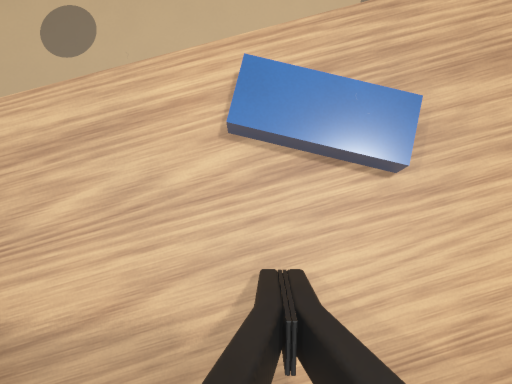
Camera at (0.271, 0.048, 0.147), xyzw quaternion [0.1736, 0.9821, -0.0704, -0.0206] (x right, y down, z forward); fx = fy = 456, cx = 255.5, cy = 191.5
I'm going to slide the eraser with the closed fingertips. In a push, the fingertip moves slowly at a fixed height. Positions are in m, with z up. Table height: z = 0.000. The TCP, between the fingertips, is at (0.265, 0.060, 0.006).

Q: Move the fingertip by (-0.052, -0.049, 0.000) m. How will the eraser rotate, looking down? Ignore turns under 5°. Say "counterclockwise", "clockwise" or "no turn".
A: counterclockwise
